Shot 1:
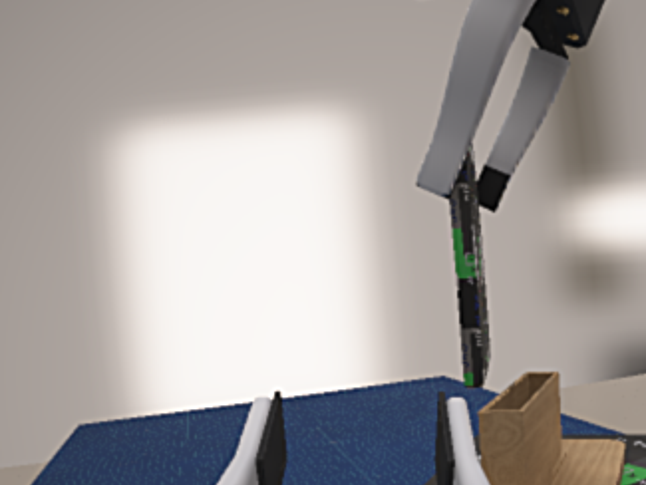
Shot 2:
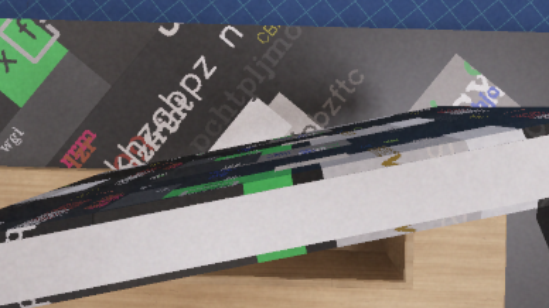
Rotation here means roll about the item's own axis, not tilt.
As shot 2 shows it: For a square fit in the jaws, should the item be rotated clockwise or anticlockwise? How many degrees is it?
11.5° clockwise

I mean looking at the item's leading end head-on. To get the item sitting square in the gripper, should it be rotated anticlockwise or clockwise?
anticlockwise
